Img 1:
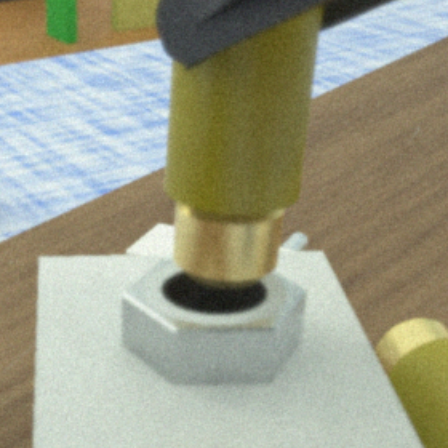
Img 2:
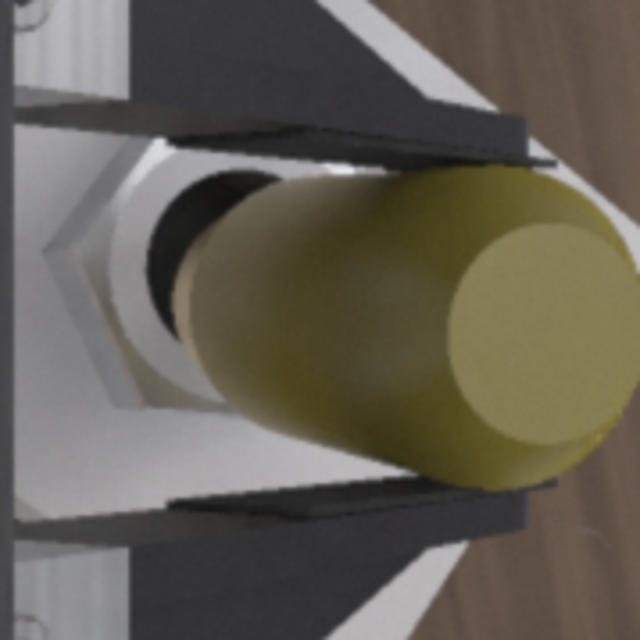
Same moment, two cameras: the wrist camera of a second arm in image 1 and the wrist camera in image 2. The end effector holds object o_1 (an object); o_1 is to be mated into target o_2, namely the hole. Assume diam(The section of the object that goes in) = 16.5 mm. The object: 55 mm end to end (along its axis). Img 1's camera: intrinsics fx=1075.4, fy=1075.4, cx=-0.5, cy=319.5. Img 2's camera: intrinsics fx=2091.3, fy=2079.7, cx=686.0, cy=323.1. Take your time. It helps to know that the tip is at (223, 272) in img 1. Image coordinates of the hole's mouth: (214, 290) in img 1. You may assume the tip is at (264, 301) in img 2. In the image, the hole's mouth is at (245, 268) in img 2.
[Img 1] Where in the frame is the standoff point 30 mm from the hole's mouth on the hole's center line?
(224, 107)
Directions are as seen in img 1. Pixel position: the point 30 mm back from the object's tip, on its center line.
(240, 87)
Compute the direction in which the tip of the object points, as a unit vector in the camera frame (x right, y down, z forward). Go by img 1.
[0.01, 0.89, 0.46]
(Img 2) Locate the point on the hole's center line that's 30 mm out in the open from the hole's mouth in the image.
(373, 258)
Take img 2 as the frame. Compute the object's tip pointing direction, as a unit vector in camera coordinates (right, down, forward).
[-0.49, -0.04, 0.87]
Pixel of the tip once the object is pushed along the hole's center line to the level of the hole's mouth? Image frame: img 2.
(257, 302)
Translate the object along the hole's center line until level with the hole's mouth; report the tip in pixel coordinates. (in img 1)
(222, 283)
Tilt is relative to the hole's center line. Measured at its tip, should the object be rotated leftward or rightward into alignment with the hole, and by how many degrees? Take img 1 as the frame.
Rightward, 2°
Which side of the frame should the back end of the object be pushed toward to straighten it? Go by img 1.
Left
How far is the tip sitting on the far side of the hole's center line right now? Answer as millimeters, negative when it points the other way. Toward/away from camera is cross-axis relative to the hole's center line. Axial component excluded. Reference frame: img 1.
2.7
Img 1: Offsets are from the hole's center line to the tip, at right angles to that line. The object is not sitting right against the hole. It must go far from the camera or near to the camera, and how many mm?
Near to the camera, by 2.7 mm.
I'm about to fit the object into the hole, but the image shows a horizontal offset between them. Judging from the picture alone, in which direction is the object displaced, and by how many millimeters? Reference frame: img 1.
Right, 1.3 mm.
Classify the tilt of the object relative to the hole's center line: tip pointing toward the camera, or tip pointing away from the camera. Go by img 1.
Toward
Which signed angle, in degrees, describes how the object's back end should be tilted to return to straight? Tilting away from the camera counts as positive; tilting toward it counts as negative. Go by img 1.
-2°
